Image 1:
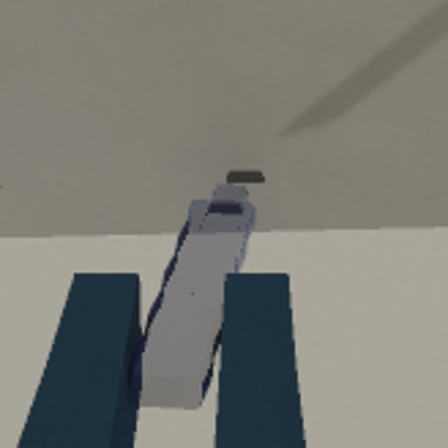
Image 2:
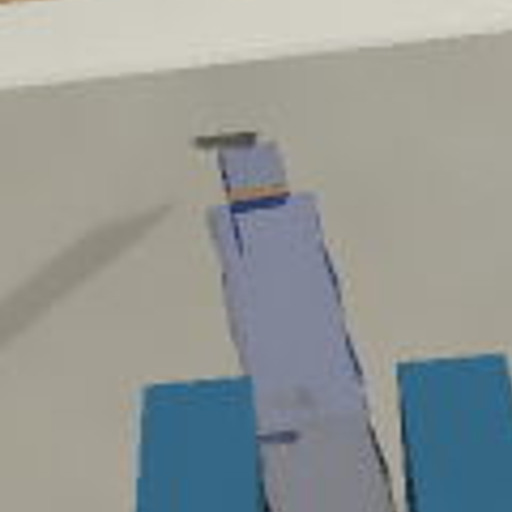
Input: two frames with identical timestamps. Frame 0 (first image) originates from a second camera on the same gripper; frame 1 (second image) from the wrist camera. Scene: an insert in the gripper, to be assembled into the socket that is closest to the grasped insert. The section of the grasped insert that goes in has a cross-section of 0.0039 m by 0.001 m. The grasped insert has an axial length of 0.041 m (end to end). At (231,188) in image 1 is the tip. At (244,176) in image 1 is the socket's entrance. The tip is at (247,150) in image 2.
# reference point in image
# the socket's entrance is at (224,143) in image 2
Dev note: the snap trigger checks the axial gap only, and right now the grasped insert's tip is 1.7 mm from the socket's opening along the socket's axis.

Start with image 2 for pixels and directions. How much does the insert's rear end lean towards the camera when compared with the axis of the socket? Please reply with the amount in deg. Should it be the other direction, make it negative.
0
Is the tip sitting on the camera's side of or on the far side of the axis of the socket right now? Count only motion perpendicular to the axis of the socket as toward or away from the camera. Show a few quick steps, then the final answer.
Image 2: tip at (247,150), socket at (224,143)
Image 1: tip at (231,188), socket at (244,176)
Let g be the gap along the axis, d the offset away from image 2's camera, and s the offset to the right in image 2
s ≈ 1.4 mm
In image 2 it looks 0.5 mm out along the axis: 0.64 g + 0.77 d - 0.01 s = 0.5
In image 1 it looks 1.4 mm out along the axis: 0.4 g - 0.92 d + 0.01 s = 1.4
Solving: g = 1.7 mm, d = -0.8 mm
Answer: Camera's side
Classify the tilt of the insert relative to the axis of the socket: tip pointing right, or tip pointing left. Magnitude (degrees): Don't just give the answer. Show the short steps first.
Tip at (247,150)
30 mm back along its center line: (328,496)
If it were straight, that would be at (271,503)
The difference has a component of 57.6 px right
At about 18.44 px/mm, that's 57.6 / 18.44 = 3.1 mm
Its rear end leans asin(3.1 / 30) = 6° that way, so its tip points left
Answer: 6° left
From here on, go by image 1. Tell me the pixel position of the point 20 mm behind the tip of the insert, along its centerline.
(203,273)
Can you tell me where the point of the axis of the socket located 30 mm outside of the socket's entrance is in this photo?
(237,310)
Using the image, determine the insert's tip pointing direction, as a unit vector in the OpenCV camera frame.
[0.11, -0.21, 0.97]
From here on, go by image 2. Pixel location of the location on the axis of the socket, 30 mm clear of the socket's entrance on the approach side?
(243,490)
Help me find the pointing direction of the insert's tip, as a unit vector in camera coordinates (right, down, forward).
[-0.15, -0.62, 0.77]
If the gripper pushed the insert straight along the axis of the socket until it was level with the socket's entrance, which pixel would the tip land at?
(246,133)
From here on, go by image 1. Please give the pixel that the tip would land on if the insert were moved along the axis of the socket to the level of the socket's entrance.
(231,182)
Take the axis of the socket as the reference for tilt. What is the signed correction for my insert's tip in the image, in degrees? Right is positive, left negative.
-6°
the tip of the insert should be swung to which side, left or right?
left
